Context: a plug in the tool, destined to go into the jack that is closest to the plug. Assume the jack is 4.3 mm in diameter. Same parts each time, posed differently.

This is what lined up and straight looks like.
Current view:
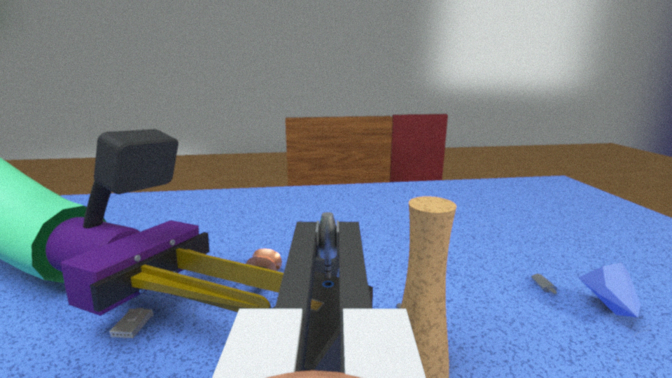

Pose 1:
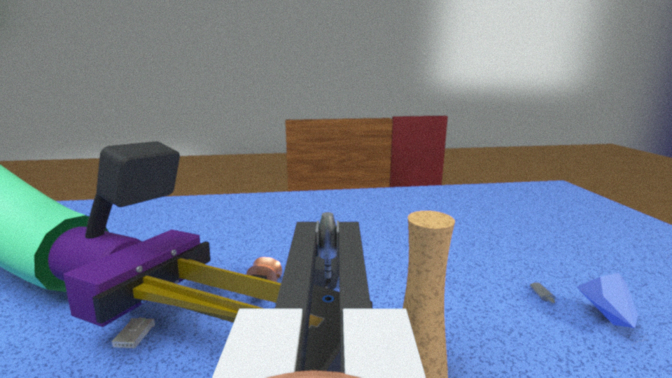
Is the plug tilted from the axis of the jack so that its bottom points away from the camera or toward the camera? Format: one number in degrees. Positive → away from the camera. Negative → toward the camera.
0

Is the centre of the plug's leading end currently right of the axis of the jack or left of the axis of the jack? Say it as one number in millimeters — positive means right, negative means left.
0.0

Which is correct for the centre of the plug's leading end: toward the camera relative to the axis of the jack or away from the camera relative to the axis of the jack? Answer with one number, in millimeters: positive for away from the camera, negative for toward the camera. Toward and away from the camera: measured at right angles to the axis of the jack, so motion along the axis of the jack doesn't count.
0.2

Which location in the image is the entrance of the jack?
(328, 298)

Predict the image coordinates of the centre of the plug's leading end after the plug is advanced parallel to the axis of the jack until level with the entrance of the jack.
(328, 298)

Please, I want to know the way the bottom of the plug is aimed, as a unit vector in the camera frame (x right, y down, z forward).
[0.00, 0.95, 0.31]
